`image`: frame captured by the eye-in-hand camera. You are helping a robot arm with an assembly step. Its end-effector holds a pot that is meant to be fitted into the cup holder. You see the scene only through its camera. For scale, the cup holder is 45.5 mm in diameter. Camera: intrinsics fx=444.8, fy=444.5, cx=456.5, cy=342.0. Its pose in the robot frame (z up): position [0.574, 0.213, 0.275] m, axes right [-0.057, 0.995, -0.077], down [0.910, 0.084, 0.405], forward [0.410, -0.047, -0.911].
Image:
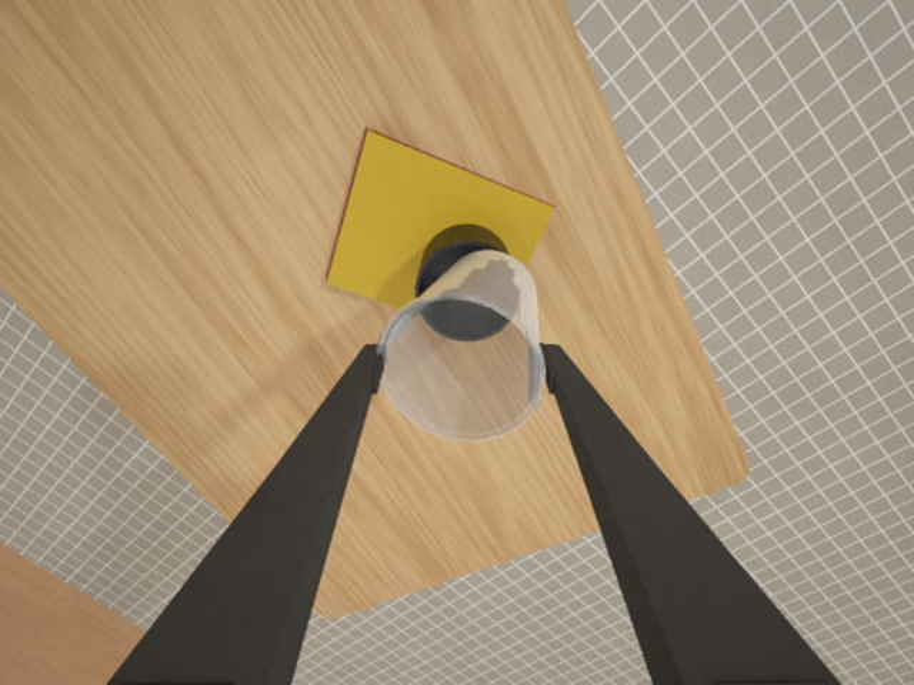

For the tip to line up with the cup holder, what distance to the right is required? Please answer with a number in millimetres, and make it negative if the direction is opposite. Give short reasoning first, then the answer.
Tip at [489, 296], cup holder at [467, 294]
Gap along the axis ≈ 8.0 mm
Pushed straight in, it lands at [488, 290]
Its miss has a component of 20.5 px to the right
Scale that way ≈ 2.18 px/mm
Offset = 20.5 / 2.18 = 9.4 mm
Final answer: -9.4
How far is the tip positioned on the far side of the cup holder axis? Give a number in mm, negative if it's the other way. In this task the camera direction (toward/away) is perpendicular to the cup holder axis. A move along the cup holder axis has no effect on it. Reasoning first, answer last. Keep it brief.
Tip at [489, 296], cup holder at [467, 294]
Gap along the axis ≈ 8.0 mm
Pushed straight in, it lands at [488, 290]
Its miss has a component of 0.9 px nearer to the camera
Scale that way ≈ 2.06 px/mm
Offset = 0.9 / 2.06 = 0.4 mm
Final answer: -0.4
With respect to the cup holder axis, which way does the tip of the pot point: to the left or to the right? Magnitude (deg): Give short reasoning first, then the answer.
Tip at [489, 296]
50 mm back along its center line: [466, 351]
If it were straight, that would be at [499, 346]
The difference has a component of 32.9 px to the left
At about 2.92 px/mm, that's 32.9 / 2.92 = 11.3 mm
Its rear end leans asin(11.3 / 50) = 13° that way, so its tip points to the right
Final answer: Right, 13°
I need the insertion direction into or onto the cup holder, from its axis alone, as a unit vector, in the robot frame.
[-0.03, -0.08, -1.00]
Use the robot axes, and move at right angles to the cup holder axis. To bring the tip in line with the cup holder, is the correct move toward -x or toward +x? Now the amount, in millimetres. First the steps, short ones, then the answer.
Move to the right ≈ -9.4 mm, along [-0.21, 0.98, -0.08]
Move further from the camera ≈ 0.4 mm, along [0.98, 0.20, -0.04]
x: -9.4 × -0.21 + 0.4 × 0.98 = 2.4 mm
Final answer: +x, 2.4 mm
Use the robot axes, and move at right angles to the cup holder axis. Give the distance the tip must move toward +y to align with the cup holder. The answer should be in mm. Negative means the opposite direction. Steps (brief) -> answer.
Move to the right ≈ -9.4 mm, along [-0.21, 0.98, -0.08]
Move further from the camera ≈ 0.4 mm, along [0.98, 0.20, -0.04]
y: -9.4 × 0.98 + 0.4 × 0.2 = -9.1 mm
Final answer: -9.1
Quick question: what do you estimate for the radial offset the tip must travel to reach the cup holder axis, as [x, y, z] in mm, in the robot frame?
[2.4, -9.1, 0.7]
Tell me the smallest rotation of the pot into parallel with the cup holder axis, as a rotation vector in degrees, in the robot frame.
[-13, -4, 1]
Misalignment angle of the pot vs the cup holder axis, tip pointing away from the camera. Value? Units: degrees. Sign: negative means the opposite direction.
-1
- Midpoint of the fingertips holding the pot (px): [462, 350]
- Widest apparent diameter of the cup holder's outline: 99 px
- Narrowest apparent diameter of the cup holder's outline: 93 px
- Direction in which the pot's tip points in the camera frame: [0.22, -0.47, 0.86]
